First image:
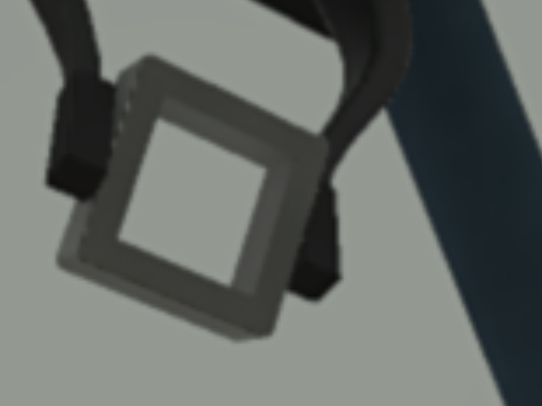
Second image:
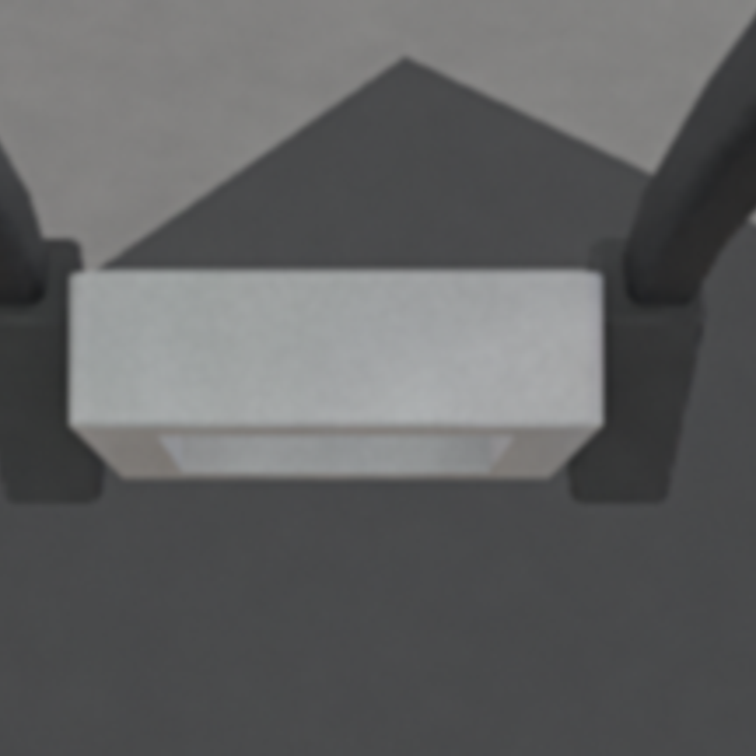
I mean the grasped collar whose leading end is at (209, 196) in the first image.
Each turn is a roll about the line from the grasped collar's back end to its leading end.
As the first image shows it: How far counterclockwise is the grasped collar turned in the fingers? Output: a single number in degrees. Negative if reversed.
0.0
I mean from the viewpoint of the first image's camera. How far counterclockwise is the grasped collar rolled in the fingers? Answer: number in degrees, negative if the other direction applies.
0.0
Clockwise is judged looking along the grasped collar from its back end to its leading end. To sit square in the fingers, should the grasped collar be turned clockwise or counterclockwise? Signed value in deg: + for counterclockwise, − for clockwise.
0.0
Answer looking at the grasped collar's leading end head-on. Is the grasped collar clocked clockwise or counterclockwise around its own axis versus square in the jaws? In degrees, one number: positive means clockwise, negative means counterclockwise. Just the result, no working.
0.0
